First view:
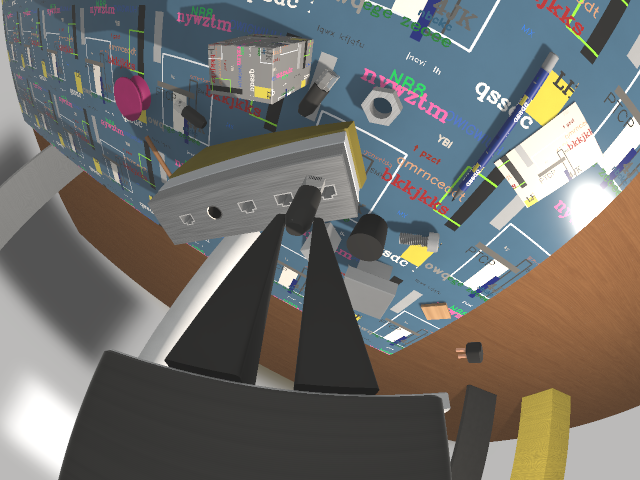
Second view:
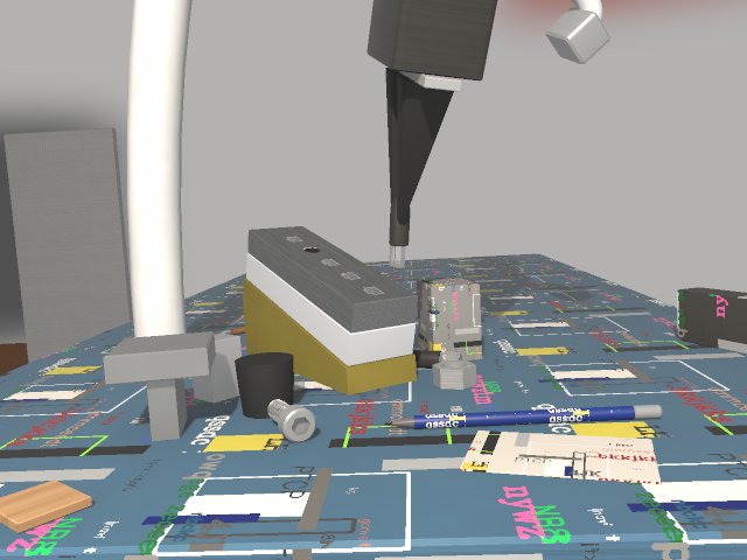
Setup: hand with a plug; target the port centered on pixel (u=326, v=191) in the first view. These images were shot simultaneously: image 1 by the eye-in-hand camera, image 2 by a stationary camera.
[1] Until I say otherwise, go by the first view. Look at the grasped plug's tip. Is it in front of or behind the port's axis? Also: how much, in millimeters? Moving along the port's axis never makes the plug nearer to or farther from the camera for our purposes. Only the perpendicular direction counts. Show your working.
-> The first view: leading end at (315, 180), port at (326, 191)
The second view: leading end at (397, 265), port at (373, 290)
Let g be the gap along the axis, d the offset away from the first view's camera, and s the offset to the right in the first view
s ≈ -8.0 mm
In the first view it looks -5.0 mm out along the axis: 0.53 g + 0.85 d + 0.03 s = -5.0
In the second view it looks 18.5 mm out along the axis: 0.94 g - 0.04 d - 0.34 s = 18.5
Solving: g = 16.1 mm, d = -15.7 mm
=> in front, 15.7 mm
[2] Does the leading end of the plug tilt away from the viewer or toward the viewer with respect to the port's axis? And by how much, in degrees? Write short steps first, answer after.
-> Leading end at (315, 180)
30 mm back along its center line: (302, 210)
If it were straight, that would be at (307, 209)
The difference has a component of 2.3 px away from the viewer
At about 1.54 px/mm, that's 2.3 / 1.54 = 1.5 mm
Its tail end leans asin(1.5 / 30) = 3° that way, so its leading end points toward the viewer
=> toward, 3 deg
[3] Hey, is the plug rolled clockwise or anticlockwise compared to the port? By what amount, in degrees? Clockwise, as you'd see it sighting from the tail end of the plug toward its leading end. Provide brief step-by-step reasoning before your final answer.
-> Across its leading end, its midline runs from (306, 179) to (325, 182)
Matched to the port, that would run from (306, 182) to (324, 179)
So it's rolled about 21° clockwise
=> clockwise, 21 deg
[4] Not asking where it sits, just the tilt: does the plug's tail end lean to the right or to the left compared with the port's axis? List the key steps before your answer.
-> Leading end at (315, 180)
30 mm back along its center line: (302, 210)
If it were straight, that would be at (307, 209)
The difference has a component of 4.7 px to the left
At about 1.92 px/mm, that's 4.7 / 1.92 = 2.4 mm
Its tail end leans asin(2.4 / 30) = 5° that way, so its leading end points to the right
=> left
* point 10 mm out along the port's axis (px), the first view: (324, 199)
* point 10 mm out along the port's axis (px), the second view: (375, 276)
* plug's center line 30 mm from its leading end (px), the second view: (399, 222)
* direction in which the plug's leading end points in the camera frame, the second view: [-0.03, 0.97, 0.26]
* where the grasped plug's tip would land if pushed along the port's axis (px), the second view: (395, 287)
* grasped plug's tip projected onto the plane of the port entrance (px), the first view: (319, 169)
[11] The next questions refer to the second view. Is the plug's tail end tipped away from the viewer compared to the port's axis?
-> yes
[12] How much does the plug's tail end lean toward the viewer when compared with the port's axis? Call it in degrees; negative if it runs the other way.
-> -4
